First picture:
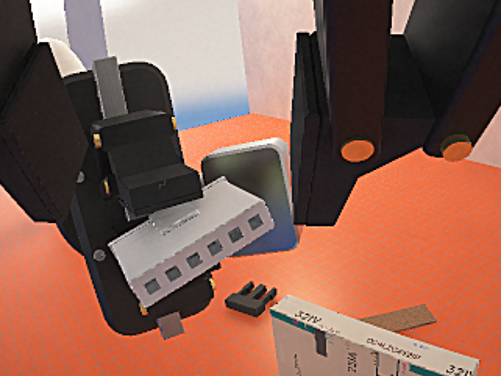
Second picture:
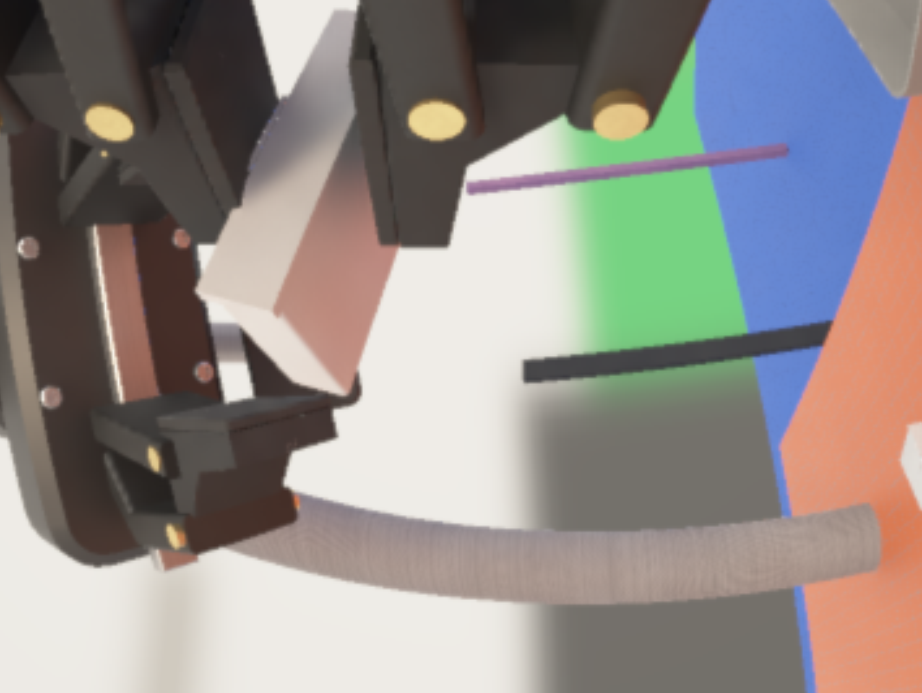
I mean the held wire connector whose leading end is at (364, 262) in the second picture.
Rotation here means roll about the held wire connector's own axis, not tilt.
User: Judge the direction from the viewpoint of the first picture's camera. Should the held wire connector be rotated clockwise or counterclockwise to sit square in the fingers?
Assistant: clockwise

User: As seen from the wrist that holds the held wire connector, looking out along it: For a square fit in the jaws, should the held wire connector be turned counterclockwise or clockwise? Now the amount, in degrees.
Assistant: 15 deg counterclockwise

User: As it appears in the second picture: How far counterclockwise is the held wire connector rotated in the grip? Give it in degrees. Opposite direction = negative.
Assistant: -15
